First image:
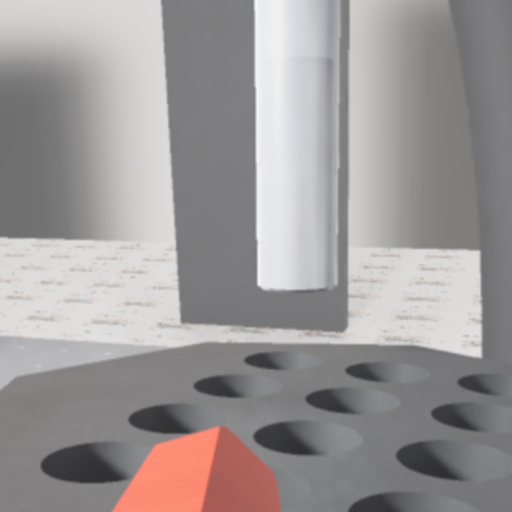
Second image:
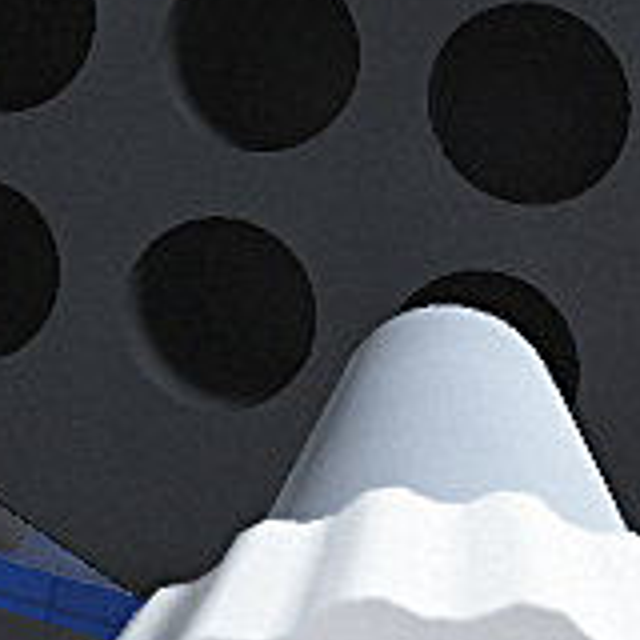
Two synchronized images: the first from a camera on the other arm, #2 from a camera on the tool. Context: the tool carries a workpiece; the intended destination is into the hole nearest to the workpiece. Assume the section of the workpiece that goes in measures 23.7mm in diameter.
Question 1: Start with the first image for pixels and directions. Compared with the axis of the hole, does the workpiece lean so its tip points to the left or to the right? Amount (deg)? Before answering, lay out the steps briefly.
Tip at (297, 287)
50 mm back along its center line: (297, 115)
If it were straight, that would be at (300, 115)
The difference has a component of 3.4 px to the left
At about 3.47 px/mm, that's 3.4 / 3.47 = 1.0 mm
Its back end leans asin(1.0 / 50) = 1° that way, so its tip points to the right
Answer: Right, 1 degree
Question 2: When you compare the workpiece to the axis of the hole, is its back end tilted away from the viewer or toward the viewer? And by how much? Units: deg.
0 degrees
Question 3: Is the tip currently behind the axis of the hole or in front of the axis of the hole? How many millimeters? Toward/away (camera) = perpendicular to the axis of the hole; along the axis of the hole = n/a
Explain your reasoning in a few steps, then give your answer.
Tip at (297, 287), hole at (283, 360)
Gap along the axis ≈ 22.5 mm
Pushed straight in, it lands at (295, 359)
Its miss has a component of 1.1 px away from the viewer
Scale that way ≈ 0.76 px/mm
Offset = 1.1 / 0.76 = 1.4 mm
Answer: Behind, 1.4 mm
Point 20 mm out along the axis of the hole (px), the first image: (284, 295)
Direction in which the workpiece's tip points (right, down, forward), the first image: [0.01, 0.97, 0.23]
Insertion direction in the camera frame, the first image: [-0.01, 0.97, 0.23]
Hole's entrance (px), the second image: (479, 370)
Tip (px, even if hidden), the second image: (446, 416)
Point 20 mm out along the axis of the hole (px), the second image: (480, 394)
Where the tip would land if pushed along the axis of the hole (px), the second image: (450, 387)
